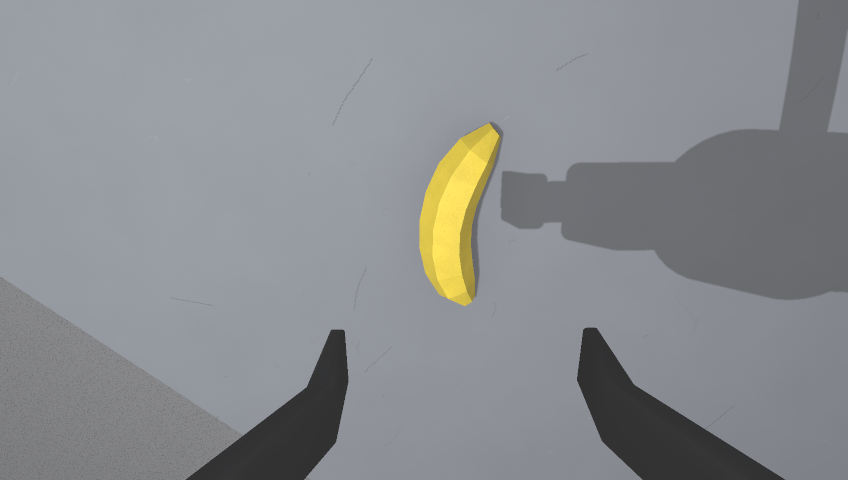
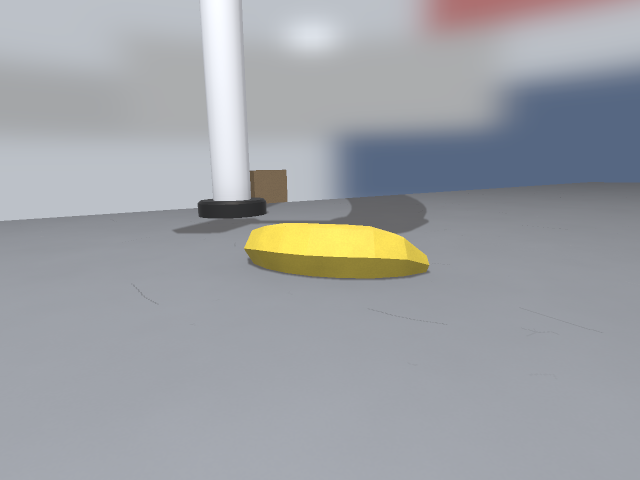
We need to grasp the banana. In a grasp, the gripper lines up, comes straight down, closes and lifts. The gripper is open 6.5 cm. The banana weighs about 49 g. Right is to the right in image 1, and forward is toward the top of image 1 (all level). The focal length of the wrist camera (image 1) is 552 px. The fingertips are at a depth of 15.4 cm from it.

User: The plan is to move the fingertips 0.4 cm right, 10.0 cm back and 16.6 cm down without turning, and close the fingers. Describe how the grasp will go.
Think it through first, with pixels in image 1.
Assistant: Open fingertips: (395, 331) and (499, 331)
Their height above the table: 1.6 cm
Way in: clear.
Between the pads: nothing. They close 1.2 cm to the side of it.
Answer: The fingers miss it, and close on air.
